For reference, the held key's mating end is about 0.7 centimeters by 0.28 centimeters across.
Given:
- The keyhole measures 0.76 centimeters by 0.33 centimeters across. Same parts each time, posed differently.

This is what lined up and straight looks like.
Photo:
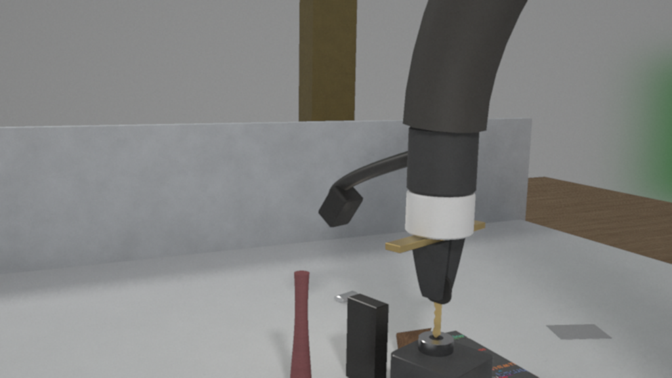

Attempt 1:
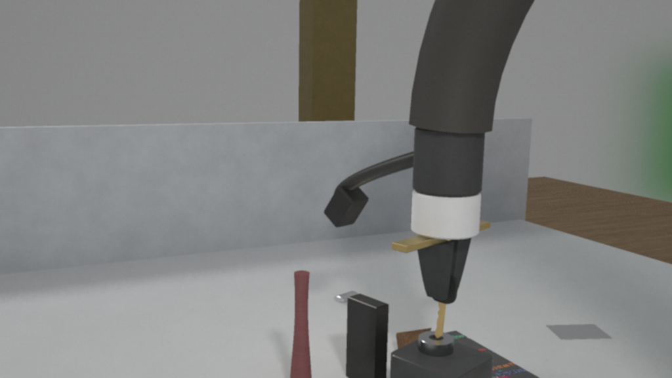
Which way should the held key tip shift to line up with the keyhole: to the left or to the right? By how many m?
0.0017 m left
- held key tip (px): [438, 337]
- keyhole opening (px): [436, 337]
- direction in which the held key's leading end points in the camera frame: [-0.10, 0.99, 0.07]
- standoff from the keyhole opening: 0.0003 m

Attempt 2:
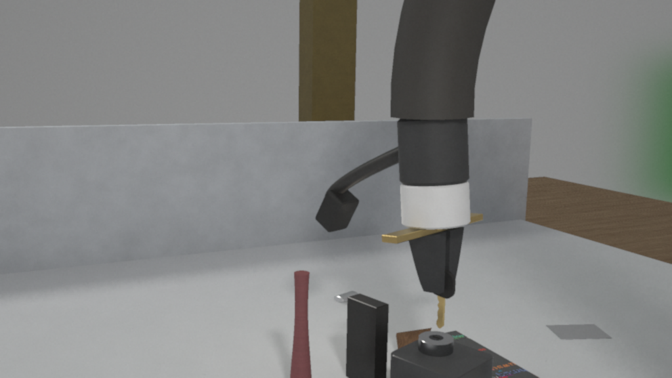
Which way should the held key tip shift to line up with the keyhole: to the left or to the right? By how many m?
0.0028 m left
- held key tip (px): [439, 327]
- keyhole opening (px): [436, 337]
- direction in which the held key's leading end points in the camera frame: [0.02, 0.94, 0.34]
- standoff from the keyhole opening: 0.0090 m

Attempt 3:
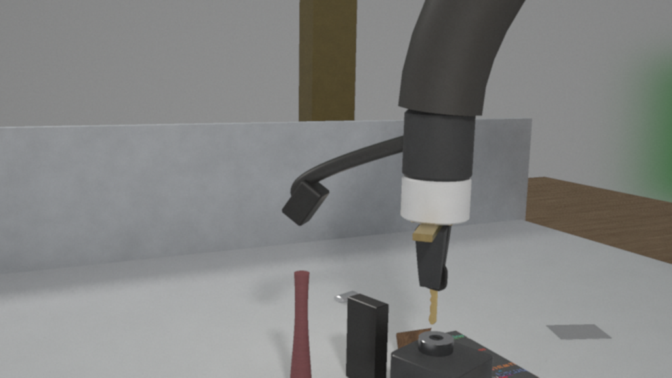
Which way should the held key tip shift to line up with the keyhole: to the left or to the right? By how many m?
0.0040 m right
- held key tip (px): [432, 324]
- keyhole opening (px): [436, 337]
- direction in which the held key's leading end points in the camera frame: [-0.01, 0.98, 0.18]
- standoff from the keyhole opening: 0.0138 m

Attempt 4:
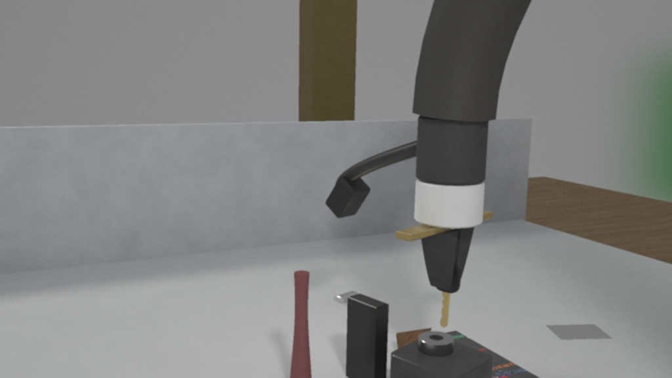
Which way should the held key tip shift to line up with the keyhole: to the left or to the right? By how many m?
0.0060 m left
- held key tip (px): [443, 327]
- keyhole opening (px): [436, 337]
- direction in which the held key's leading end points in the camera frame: [-0.05, 0.99, 0.11]
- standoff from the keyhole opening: 0.0099 m

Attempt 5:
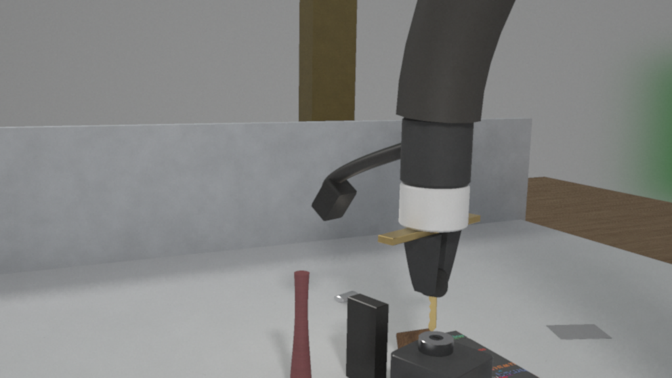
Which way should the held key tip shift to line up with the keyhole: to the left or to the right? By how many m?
0.0040 m right
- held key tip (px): [432, 330]
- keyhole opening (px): [436, 337]
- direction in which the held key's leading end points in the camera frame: [0.01, 0.98, 0.20]
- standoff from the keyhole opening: 0.0088 m

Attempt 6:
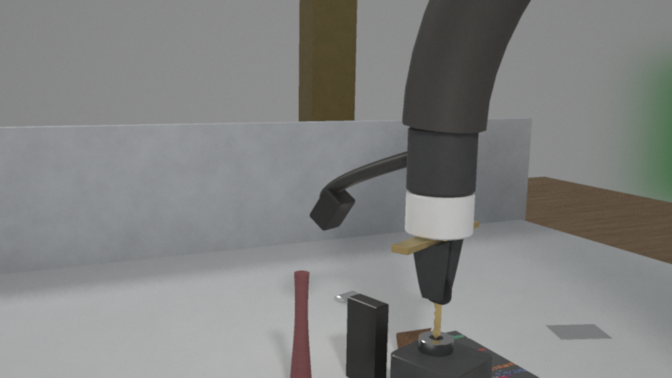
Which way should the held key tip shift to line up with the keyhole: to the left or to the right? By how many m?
0.0000 m
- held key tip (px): [436, 337]
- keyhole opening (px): [436, 337]
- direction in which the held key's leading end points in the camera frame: [-0.02, 0.98, 0.17]
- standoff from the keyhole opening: 0.0002 m

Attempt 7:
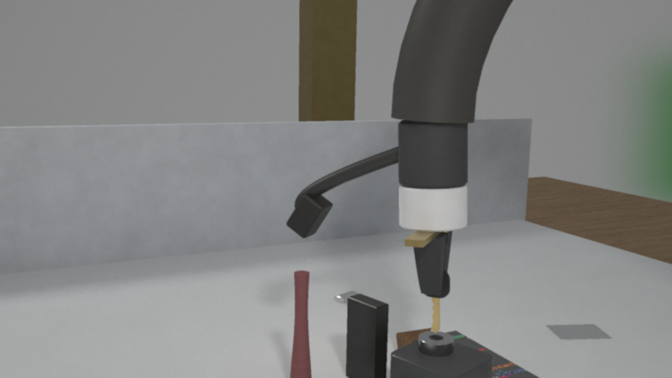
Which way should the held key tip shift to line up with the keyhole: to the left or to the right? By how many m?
0.0008 m right
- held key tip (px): [435, 332]
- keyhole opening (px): [436, 337]
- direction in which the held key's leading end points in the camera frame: [0.02, 0.99, 0.12]
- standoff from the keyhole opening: 0.0054 m
